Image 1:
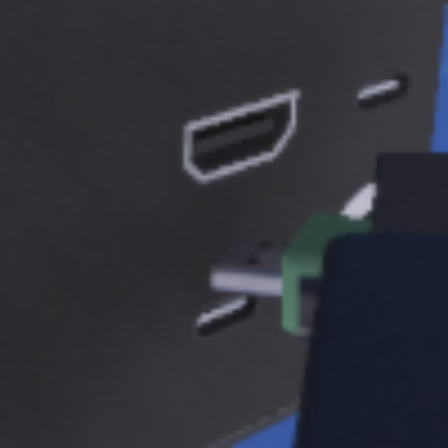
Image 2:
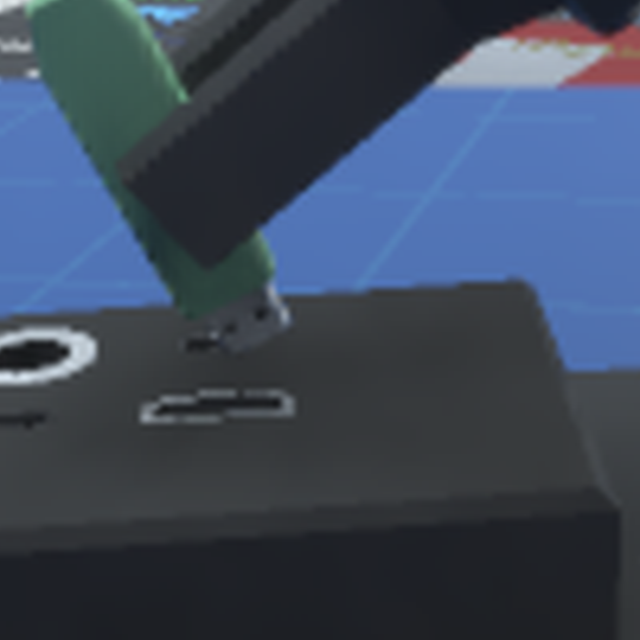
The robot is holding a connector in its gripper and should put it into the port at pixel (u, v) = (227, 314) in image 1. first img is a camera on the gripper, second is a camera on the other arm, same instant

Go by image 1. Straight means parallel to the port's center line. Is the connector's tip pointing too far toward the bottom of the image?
Yes
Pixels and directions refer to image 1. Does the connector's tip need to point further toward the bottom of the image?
No
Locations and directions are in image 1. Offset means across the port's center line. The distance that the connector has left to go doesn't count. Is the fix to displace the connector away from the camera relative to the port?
Yes
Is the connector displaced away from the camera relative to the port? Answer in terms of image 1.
No
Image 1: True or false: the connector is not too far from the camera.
True
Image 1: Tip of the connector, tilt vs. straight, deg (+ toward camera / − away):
18°
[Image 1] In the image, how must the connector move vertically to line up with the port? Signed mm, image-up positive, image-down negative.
-4 mm
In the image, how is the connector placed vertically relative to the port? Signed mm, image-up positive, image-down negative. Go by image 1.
+4 mm
